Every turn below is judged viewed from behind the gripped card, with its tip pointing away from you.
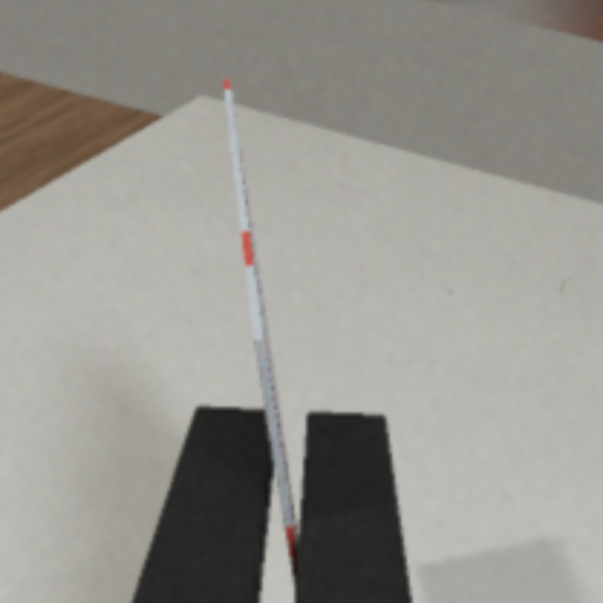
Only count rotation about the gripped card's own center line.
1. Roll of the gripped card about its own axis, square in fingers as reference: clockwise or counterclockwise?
Counterclockwise
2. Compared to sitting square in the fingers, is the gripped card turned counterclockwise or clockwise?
Counterclockwise
